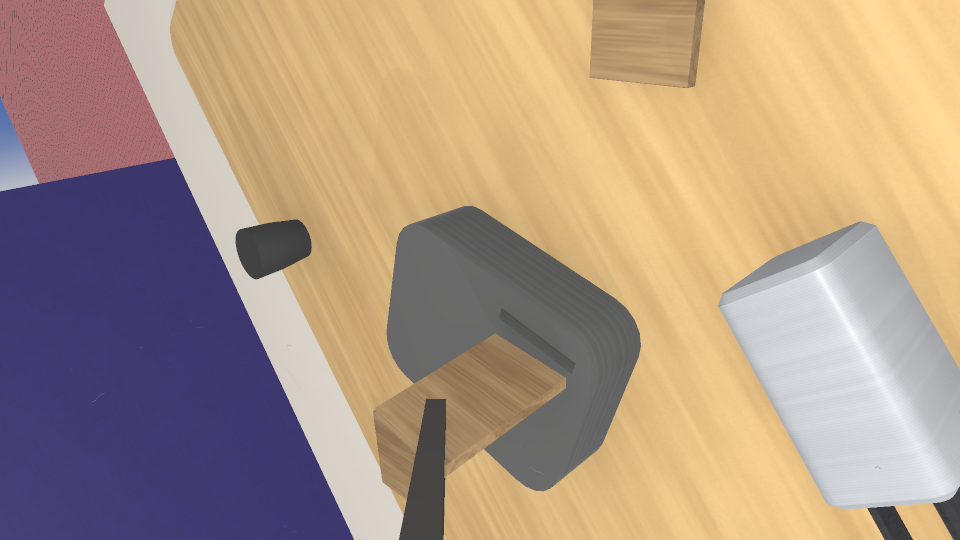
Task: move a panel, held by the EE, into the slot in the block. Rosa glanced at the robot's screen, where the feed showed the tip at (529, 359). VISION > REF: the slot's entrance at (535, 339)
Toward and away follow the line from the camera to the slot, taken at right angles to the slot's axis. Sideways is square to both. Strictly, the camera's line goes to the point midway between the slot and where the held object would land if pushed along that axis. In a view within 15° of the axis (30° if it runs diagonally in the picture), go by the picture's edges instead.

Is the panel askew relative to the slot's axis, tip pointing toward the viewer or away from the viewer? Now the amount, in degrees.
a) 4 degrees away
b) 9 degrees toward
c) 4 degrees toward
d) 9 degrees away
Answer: b

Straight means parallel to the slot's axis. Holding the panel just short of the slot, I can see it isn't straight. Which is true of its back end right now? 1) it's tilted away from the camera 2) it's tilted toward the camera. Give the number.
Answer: 1

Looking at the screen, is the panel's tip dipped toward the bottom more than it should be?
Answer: No

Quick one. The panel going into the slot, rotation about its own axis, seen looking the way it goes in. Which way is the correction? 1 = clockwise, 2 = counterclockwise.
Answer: 1

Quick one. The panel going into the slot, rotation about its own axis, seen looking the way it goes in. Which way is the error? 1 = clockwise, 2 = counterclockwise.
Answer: 2

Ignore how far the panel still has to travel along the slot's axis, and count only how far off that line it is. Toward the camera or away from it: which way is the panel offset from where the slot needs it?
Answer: Away

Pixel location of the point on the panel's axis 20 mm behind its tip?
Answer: (473, 397)

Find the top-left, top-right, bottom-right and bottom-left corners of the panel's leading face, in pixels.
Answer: (495, 332), (566, 377), (566, 387), (496, 342)

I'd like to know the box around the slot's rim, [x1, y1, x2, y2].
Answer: [499, 307, 575, 374]

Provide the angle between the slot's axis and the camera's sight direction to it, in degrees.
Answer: 48

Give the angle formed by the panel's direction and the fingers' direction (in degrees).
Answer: 49

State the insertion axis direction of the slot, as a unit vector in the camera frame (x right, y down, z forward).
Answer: [0.71, -0.30, 0.64]

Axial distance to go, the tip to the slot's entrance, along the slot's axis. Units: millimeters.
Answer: 3.0 mm

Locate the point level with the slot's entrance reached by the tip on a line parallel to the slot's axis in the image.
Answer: (536, 354)

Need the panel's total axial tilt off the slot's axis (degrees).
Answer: 9
